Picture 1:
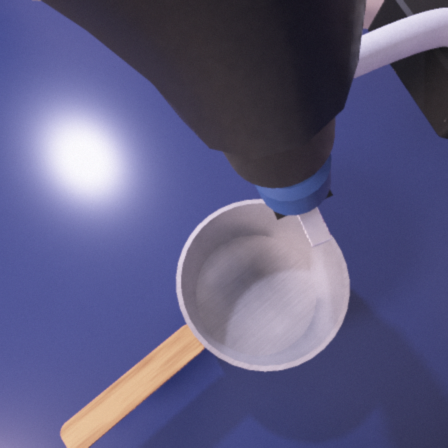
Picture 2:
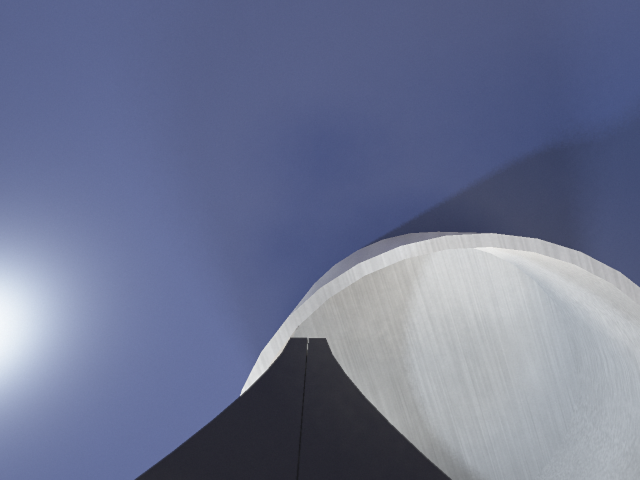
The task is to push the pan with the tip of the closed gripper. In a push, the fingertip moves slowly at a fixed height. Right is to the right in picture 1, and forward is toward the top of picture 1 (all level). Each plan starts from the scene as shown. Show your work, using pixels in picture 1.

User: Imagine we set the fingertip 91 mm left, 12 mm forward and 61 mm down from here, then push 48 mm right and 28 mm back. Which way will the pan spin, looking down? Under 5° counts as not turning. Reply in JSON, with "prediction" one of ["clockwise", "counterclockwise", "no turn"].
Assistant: Center of mass: (252, 292)
Path: (182, 214) to (234, 243)
Looking along the push, its line passes 30 mm left of the center of mass.
Pushing on the left turns it clockwise.
Answer: {"prediction": "clockwise"}

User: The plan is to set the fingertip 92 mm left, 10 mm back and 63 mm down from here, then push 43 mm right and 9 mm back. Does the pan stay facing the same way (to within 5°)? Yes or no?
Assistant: Center of mass: (252, 292)
Path: (181, 237) to (229, 246)
Looking along the push, its line passes 37 mm left of the center of mass.
Pushing on the left turns it clockwise.
Answer: No

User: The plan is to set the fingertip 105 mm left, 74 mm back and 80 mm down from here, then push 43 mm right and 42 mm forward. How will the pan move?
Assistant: Center of mass: (252, 292)
Path: (165, 312) to (213, 266)
Looking along the push, its line passes 43 mm left of the center of mass.
Pushing on the left turns it clockwise.
Answer: It slides, and turns clockwise by about 20° (seen from above).
